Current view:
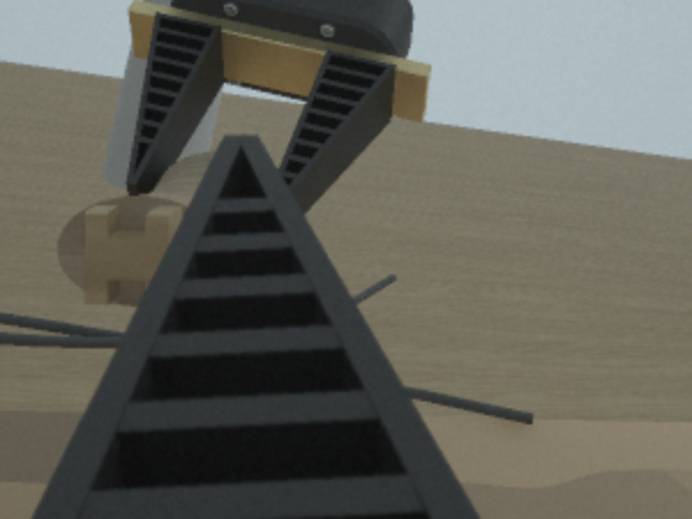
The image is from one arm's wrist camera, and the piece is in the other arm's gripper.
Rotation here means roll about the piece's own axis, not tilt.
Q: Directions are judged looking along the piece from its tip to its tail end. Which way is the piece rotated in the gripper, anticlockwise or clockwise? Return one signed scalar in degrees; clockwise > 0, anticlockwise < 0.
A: -12
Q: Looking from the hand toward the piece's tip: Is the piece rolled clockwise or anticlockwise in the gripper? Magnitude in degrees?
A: Clockwise, 12 degrees
